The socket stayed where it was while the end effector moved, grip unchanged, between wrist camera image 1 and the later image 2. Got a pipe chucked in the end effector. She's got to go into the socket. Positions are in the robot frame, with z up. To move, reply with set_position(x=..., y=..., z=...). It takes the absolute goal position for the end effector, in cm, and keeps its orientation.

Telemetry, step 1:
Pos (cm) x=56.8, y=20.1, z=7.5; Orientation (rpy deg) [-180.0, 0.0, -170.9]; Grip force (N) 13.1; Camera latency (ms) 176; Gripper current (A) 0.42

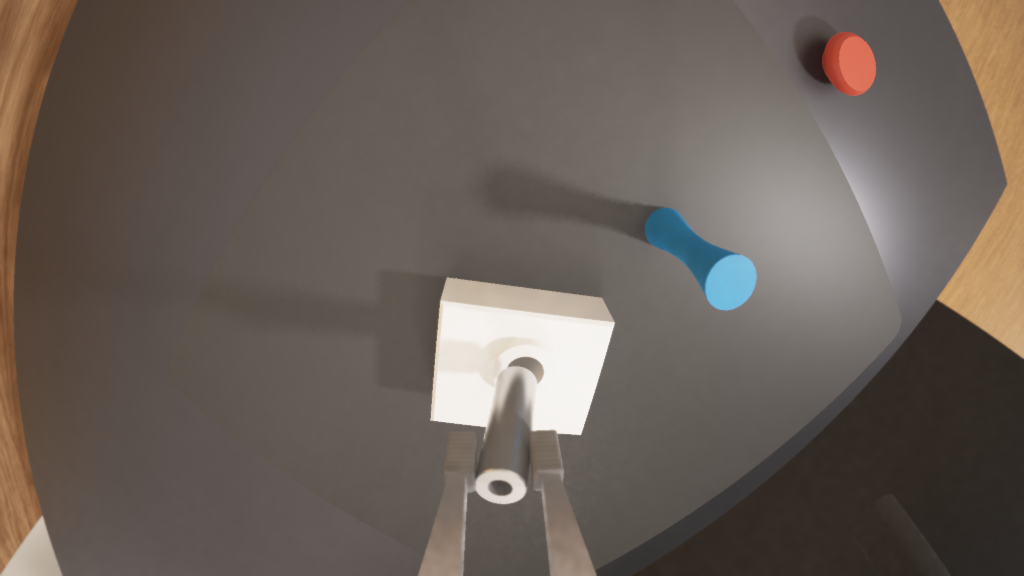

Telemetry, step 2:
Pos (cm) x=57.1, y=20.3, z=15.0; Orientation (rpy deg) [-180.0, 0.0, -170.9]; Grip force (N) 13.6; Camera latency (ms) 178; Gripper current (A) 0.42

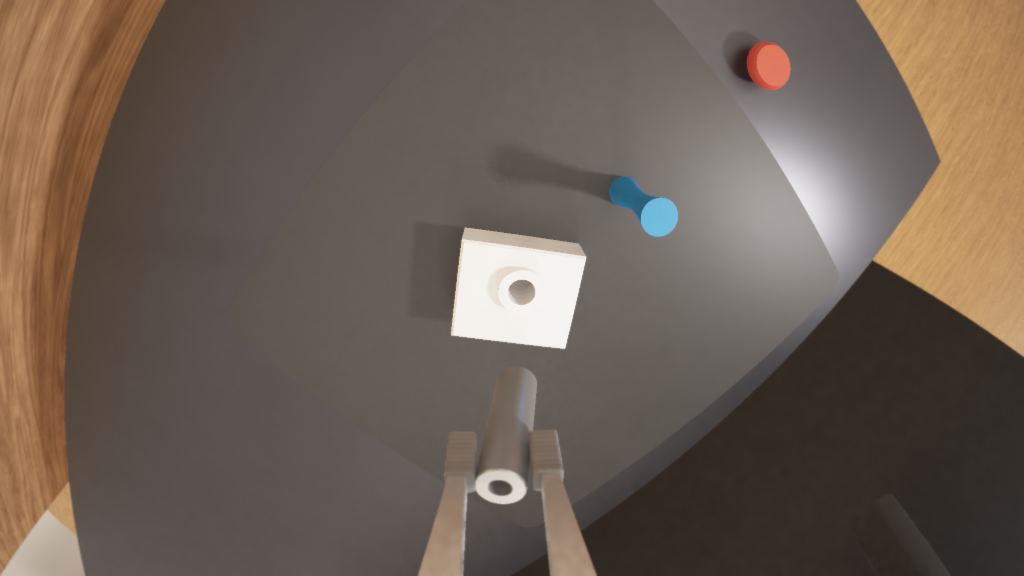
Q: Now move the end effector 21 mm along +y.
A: set_position(x=57.1, y=22.4, z=15.0)
